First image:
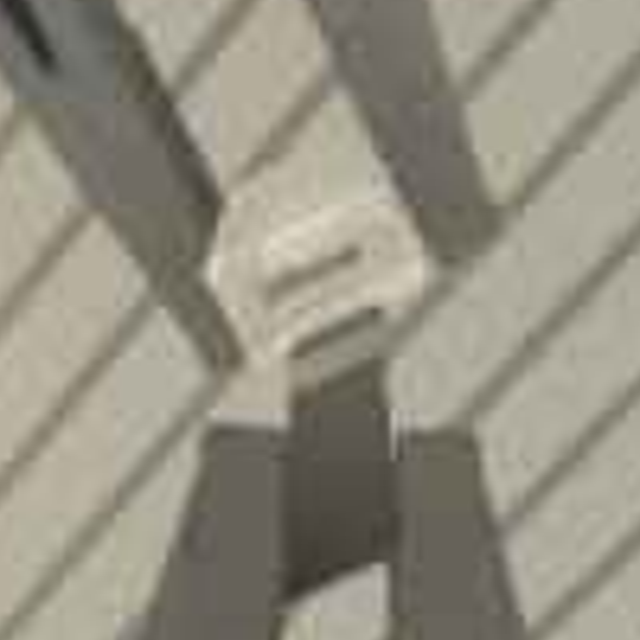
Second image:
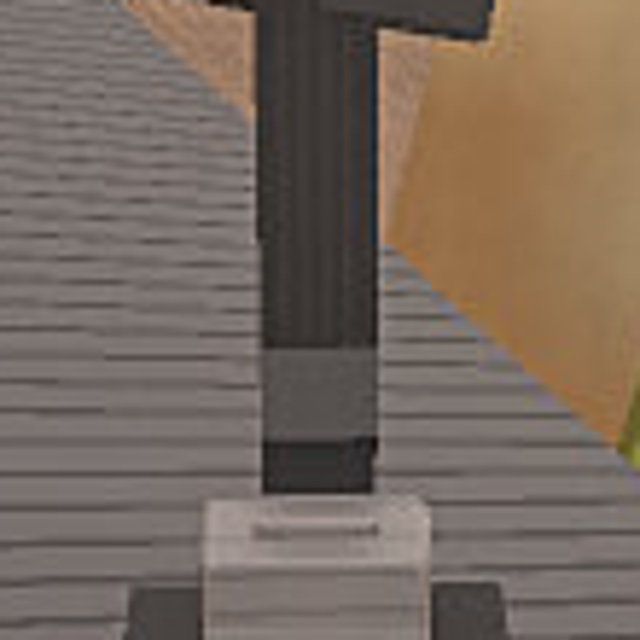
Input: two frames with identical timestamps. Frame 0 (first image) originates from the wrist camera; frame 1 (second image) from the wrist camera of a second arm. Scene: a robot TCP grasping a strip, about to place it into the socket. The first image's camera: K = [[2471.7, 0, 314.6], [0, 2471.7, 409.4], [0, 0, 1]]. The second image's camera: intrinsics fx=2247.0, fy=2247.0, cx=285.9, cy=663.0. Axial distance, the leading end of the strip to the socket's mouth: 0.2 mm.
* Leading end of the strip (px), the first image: (337, 328)
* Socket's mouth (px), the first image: (313, 276)
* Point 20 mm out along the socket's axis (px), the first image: (301, 364)
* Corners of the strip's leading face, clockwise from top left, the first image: (289, 343), (378, 301), (385, 314), (296, 356)
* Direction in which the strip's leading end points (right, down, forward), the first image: [0.01, -0.39, 0.92]
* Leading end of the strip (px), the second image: (319, 491)
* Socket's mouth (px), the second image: (316, 527)
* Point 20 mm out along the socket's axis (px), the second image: (315, 228)
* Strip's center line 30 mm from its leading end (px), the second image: (316, 20)
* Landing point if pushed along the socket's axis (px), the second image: (319, 494)
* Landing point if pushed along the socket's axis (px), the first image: (337, 327)
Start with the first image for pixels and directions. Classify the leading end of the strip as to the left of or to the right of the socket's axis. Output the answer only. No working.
Right
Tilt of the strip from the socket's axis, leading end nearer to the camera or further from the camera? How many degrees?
Nearer, 3 deg
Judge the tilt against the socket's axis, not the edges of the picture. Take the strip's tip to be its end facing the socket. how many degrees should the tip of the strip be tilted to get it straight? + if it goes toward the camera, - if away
-3°
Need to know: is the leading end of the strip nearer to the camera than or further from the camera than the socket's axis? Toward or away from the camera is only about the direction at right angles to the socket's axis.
Further
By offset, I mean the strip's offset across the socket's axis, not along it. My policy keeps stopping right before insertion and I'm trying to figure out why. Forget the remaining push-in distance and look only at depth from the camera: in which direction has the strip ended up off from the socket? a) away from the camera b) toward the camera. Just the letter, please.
a
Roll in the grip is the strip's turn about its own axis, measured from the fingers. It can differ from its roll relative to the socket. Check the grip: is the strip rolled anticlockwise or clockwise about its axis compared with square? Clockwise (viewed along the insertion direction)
Anticlockwise
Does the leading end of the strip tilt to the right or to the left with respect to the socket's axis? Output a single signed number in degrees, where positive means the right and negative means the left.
-2
